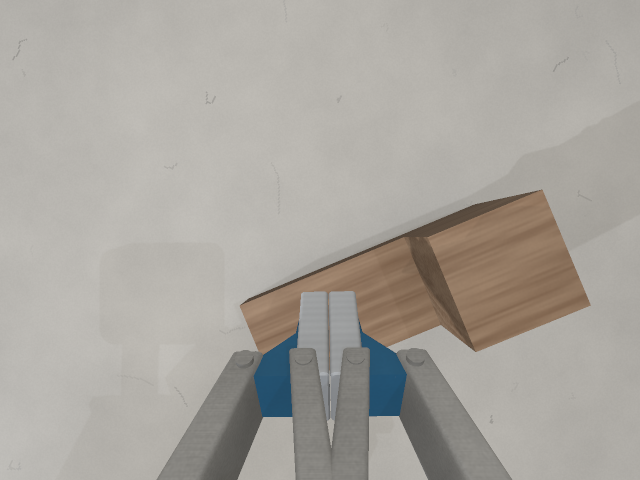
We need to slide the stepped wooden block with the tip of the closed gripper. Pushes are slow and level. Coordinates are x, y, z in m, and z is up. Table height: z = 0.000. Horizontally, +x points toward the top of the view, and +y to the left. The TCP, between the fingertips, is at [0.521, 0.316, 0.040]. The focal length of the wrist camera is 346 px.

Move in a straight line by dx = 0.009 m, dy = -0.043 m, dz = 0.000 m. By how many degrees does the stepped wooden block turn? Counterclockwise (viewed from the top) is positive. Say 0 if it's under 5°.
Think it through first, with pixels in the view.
The push goes from [328, 314] to [459, 289].
In the view, it goes mostly right.
The center of mass is at [418, 284]. Projected to the push's height, it's at [435, 293].
The push's line passes through the center of mass.
Pushing right, through the center of mass, slides it with almost no turn.
Answer: 0

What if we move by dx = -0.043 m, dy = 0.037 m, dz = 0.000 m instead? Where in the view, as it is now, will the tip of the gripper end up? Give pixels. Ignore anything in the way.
[218, 441]

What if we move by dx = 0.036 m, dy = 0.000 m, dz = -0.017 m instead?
[328, 210]
